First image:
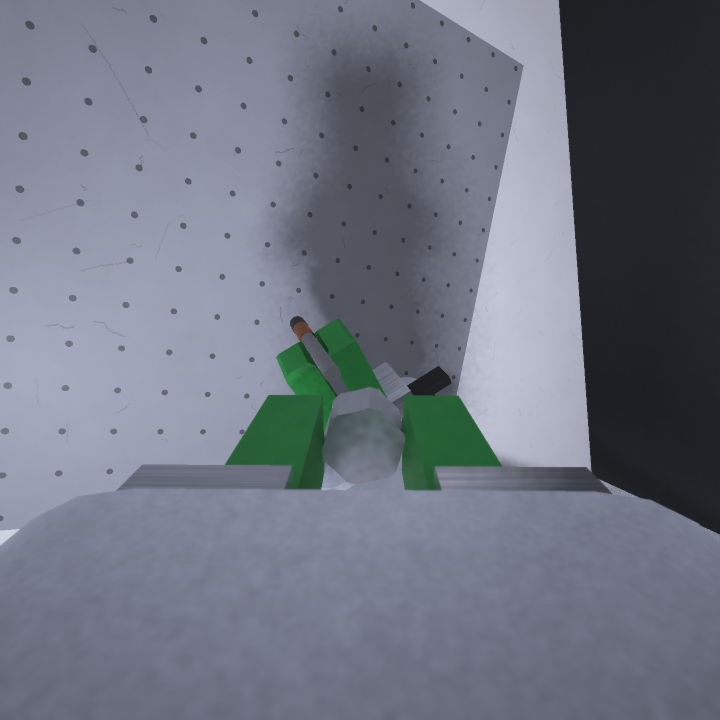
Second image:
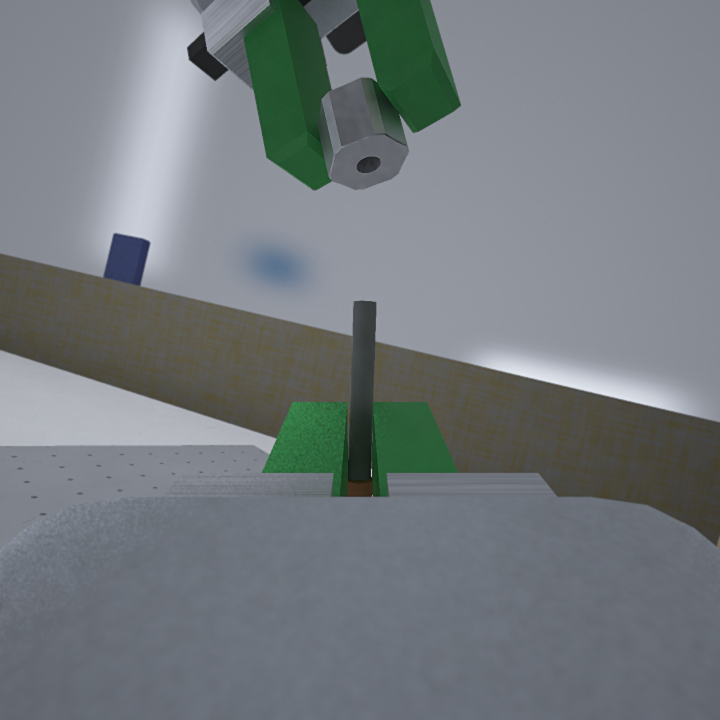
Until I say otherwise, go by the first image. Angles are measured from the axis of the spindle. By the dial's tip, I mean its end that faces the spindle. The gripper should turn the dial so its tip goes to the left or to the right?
So the tip goes to the left.
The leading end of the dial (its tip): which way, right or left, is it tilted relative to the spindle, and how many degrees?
Right, 18°
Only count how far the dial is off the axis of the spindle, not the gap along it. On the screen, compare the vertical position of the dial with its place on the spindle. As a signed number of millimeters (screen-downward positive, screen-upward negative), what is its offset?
+1 mm
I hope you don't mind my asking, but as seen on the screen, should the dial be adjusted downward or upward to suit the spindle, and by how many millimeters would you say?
Upward, 1 mm
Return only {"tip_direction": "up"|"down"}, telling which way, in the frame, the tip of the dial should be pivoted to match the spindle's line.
{"tip_direction": "up"}
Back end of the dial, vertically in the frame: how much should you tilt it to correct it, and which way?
4°, down
